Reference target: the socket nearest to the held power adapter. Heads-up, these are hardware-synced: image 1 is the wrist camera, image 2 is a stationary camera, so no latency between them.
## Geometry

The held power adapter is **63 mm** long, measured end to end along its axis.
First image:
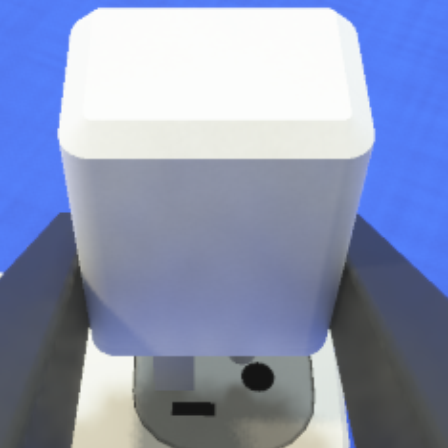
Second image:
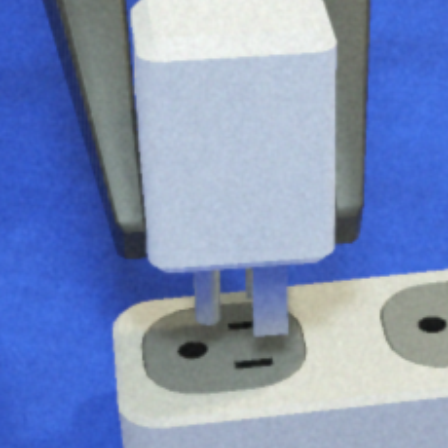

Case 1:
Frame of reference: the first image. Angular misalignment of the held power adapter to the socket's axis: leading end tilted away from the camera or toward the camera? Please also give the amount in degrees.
Away, 1°
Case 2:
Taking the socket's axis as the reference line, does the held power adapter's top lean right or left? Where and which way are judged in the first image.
Left
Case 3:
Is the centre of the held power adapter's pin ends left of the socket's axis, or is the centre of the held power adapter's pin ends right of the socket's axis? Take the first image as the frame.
Left
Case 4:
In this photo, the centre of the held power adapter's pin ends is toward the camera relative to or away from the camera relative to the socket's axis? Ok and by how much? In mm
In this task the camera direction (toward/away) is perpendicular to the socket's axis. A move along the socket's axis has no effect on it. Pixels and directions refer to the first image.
0.0 mm
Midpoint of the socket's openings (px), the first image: (223, 376)
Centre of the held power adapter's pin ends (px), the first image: (206, 353)
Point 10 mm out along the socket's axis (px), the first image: (228, 345)
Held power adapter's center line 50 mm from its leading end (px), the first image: (212, 143)
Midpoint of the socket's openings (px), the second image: (223, 346)
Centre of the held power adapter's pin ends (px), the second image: (239, 317)
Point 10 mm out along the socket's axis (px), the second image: (220, 303)
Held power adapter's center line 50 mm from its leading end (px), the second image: (233, 79)
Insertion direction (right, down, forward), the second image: [0.03, 0.83, 0.56]
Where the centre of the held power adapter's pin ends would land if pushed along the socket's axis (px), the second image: (241, 346)
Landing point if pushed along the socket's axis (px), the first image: (203, 373)
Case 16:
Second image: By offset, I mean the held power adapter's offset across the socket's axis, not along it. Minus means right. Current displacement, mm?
-3.4 mm
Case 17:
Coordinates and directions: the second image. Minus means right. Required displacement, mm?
3.4 mm
